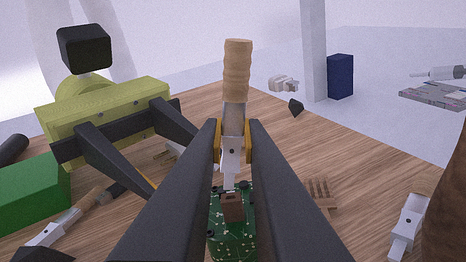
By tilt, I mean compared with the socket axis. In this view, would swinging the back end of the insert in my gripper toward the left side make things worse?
No
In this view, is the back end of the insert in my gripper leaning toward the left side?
No
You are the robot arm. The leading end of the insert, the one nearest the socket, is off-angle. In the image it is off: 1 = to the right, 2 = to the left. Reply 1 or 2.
2
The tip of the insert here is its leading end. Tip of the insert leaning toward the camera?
No
